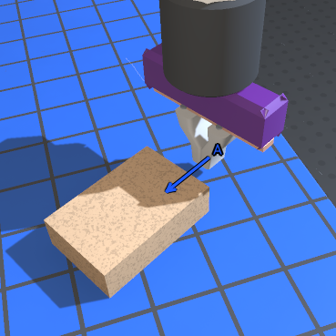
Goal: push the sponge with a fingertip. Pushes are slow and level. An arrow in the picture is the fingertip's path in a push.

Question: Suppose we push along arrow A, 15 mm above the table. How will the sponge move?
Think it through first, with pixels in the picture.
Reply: The push goes from [208, 158] to [167, 191].
In the picture, it goes mostly left.
The center of mass is at [130, 215].
The push's line passes through the center of mass.
Pushing left, through the center of mass, slides it with almost no turn.
Answer: It slides along with almost no turn.
